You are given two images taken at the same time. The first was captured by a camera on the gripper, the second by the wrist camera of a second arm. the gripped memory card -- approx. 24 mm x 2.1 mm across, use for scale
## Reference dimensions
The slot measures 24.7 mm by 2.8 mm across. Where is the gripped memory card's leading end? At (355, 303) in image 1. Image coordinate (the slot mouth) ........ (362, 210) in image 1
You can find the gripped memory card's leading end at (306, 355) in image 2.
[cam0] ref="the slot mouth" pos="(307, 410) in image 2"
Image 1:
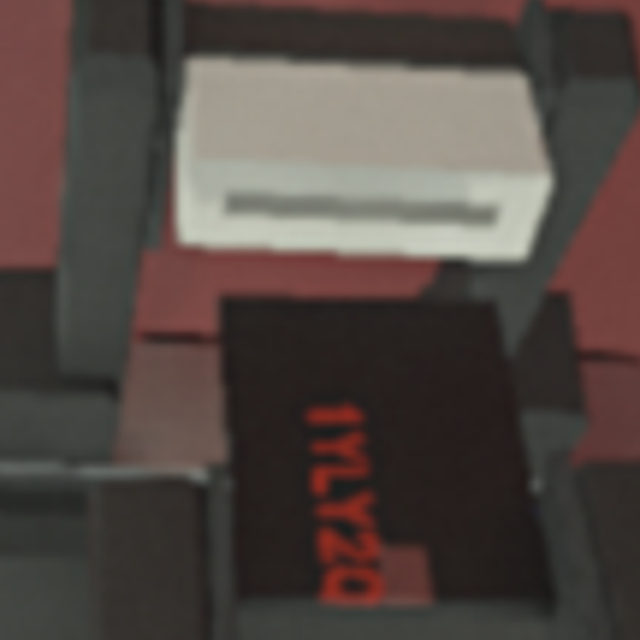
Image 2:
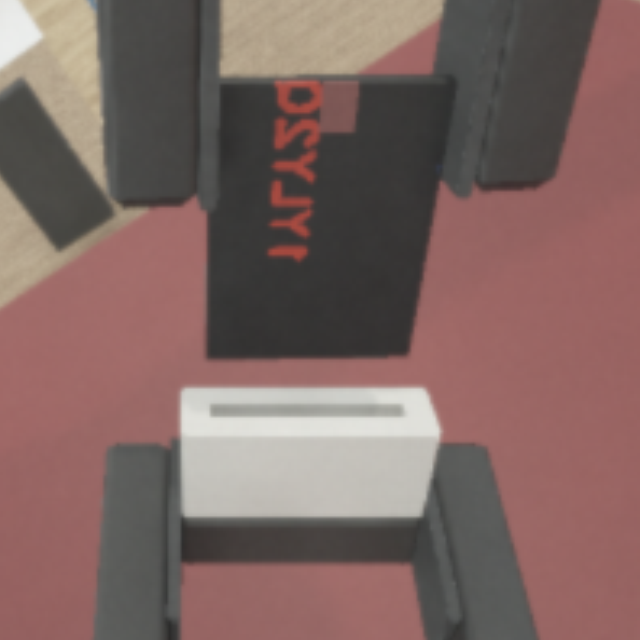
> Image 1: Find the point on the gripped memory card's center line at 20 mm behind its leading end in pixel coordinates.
(379, 483)

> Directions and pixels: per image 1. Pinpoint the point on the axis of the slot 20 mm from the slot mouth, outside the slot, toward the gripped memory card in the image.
(385, 377)

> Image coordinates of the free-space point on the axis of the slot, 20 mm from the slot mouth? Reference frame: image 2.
(322, 269)

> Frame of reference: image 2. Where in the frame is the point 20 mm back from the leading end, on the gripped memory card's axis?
(321, 194)

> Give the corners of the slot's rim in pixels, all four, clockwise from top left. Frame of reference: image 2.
(209, 404), (402, 404), (407, 417), (210, 417)

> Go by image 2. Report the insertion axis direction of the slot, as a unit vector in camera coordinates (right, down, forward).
[0.00, 0.78, 0.62]

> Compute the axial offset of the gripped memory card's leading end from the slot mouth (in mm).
9.7

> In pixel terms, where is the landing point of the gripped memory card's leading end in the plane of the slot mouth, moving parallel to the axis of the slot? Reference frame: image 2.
(299, 420)

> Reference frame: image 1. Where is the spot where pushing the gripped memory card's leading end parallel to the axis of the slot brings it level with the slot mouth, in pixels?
(345, 225)

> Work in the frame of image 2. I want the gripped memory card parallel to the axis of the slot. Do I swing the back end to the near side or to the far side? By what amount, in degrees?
1° to the near side

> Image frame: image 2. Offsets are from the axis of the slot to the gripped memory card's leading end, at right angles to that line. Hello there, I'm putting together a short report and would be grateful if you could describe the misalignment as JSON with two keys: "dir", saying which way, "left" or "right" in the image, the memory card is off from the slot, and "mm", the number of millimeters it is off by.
{"dir": "left", "mm": 0.8}

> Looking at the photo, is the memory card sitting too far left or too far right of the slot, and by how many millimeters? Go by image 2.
Too far left, 0.8 mm

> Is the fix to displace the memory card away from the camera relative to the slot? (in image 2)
Yes

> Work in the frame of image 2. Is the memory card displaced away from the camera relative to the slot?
No

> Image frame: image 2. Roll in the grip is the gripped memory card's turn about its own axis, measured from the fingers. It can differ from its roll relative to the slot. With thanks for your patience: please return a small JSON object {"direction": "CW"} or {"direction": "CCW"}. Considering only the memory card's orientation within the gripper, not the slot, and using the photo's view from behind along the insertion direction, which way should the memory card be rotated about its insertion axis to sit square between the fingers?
{"direction": "CCW"}

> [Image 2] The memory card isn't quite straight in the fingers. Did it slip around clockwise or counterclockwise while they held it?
It slipped around clockwise, 5 degrees.
